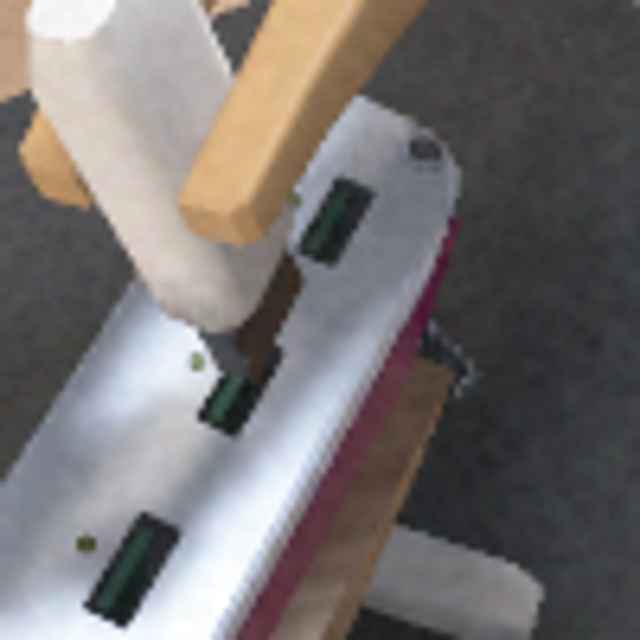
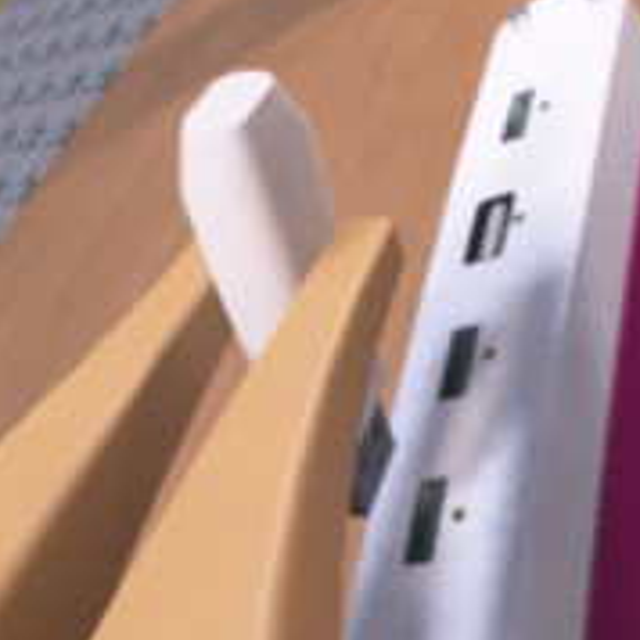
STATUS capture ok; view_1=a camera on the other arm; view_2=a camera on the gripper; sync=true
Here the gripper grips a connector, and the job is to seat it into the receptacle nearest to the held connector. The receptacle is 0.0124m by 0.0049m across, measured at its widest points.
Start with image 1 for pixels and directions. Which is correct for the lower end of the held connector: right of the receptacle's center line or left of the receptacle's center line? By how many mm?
right, 1 mm
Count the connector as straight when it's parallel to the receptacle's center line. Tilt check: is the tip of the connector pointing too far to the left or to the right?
right
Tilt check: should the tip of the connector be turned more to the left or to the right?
left
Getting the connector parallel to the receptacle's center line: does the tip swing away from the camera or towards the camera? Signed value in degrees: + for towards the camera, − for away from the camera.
6
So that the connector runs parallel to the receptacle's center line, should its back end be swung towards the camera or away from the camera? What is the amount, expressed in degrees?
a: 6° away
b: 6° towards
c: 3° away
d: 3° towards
a
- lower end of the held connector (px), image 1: (262, 326)
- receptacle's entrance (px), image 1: (241, 383)
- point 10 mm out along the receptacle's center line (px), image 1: (253, 331)
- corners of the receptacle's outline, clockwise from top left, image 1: (246, 330), (288, 350), (237, 439), (194, 418)
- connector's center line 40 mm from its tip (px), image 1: (134, 78)
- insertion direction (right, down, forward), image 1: [0.00, 0.44, 0.90]
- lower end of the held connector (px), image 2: (367, 479)
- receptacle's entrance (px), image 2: (425, 520)
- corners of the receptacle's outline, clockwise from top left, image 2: (419, 480), (449, 475), (433, 563), (401, 566)
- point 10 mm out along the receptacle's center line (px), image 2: (377, 481)
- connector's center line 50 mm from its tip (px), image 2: (233, 118)
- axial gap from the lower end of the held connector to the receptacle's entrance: 11 mm
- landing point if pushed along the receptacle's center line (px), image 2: (421, 523)
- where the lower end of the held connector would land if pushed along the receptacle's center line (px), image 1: (249, 384)
